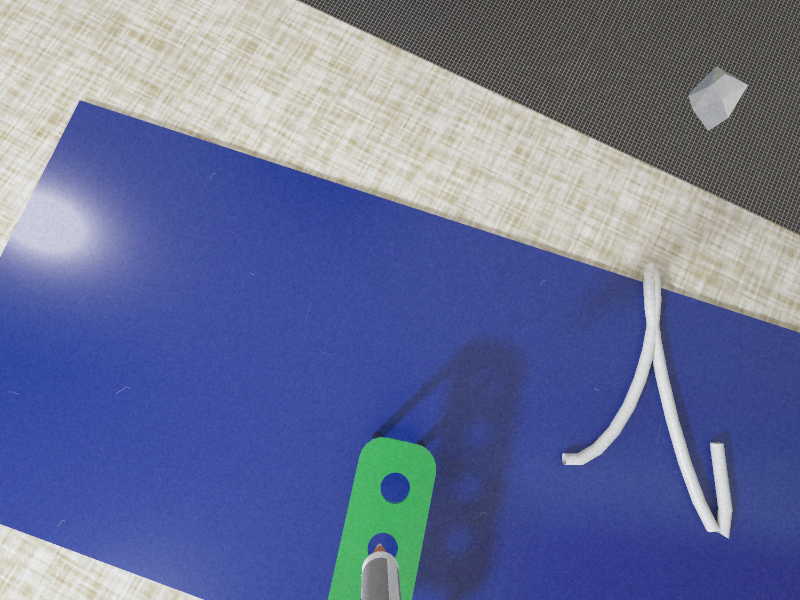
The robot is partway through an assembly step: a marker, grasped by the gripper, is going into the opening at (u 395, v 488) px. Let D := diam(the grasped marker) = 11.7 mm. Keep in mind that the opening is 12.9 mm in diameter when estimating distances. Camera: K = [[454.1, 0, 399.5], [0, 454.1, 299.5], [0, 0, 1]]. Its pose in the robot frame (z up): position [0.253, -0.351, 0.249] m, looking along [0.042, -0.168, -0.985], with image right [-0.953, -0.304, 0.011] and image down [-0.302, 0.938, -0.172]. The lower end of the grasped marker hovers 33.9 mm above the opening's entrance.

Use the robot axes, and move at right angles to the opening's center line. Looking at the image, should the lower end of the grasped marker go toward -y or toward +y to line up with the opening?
-y

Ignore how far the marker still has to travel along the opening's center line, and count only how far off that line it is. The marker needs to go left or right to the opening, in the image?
Right

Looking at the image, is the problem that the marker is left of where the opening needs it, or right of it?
It's left of it.

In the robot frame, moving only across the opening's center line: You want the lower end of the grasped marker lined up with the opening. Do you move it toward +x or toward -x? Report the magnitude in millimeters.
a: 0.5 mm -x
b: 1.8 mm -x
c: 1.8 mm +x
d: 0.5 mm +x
b

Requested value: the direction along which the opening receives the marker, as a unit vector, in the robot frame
[0.00, 0.00, -1.00]

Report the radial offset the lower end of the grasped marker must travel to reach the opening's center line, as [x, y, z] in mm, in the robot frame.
[-1.8, -12.5, 0.0]

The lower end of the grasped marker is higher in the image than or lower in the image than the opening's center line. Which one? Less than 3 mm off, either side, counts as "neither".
Lower

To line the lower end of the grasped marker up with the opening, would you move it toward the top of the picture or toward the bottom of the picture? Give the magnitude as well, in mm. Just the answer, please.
Up, 11.3 mm

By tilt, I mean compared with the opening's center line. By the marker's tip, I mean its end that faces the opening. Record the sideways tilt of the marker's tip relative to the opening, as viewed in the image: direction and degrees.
Left, 3°

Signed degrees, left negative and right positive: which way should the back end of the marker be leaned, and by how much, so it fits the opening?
-3°

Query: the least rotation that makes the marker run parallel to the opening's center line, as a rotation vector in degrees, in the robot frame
[9, 6, 0]

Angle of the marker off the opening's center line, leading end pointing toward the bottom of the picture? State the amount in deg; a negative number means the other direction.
-10

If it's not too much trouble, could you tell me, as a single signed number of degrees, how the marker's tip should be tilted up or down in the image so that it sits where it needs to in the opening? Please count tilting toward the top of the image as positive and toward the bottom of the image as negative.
-10°
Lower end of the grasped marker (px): (379, 545)
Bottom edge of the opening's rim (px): (395, 504)
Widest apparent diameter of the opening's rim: 32 px
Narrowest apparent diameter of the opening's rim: 30 px
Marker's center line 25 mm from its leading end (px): (380, 591)
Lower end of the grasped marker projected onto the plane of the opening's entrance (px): (382, 516)
